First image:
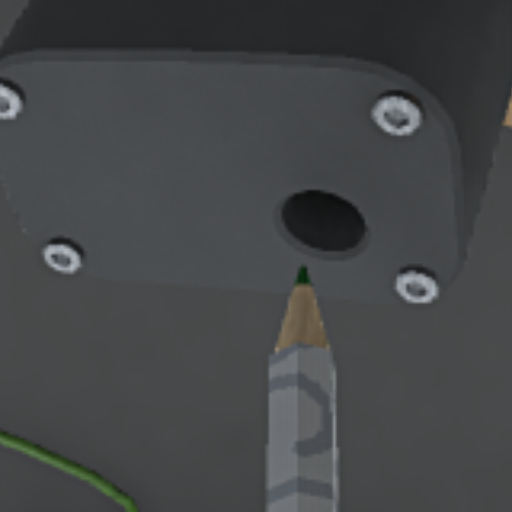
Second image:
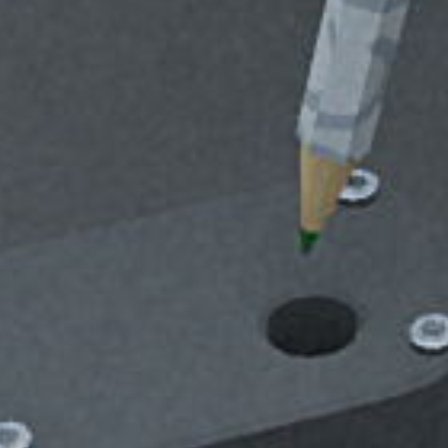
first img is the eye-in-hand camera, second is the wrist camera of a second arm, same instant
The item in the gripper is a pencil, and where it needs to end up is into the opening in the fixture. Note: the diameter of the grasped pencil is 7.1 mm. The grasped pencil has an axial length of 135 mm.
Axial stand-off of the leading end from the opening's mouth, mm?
8 mm
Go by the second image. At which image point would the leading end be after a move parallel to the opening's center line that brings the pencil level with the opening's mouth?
[309, 313]
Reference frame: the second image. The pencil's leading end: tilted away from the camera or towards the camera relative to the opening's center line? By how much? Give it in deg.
towards, 1°
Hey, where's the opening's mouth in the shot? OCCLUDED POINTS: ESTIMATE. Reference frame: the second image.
[312, 321]
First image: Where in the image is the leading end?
[303, 267]
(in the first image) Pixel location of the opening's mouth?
[321, 226]
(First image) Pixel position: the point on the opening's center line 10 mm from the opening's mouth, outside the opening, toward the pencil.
[297, 291]
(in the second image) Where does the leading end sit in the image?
[305, 252]
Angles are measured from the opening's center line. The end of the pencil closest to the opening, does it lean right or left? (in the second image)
It leans left.
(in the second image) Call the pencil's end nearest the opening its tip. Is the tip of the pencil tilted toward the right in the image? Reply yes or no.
no
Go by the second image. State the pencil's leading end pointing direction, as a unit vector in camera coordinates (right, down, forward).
[-0.16, 0.67, 0.73]
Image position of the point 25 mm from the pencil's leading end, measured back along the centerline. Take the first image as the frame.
[302, 464]
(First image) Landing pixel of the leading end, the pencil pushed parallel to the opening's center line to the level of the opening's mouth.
[321, 218]
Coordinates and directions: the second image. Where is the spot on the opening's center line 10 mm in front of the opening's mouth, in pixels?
[306, 240]
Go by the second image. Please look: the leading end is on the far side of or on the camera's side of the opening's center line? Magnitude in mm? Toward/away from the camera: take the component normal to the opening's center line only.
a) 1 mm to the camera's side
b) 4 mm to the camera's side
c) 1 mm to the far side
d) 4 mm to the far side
c
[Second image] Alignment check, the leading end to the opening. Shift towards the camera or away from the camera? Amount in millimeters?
towards, 1 mm
